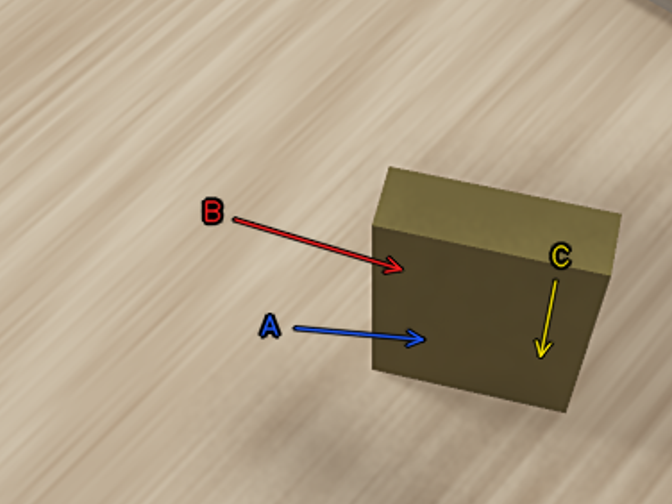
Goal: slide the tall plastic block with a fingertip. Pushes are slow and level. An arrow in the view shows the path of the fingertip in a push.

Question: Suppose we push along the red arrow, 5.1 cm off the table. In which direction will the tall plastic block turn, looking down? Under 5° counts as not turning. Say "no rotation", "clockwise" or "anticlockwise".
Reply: no rotation
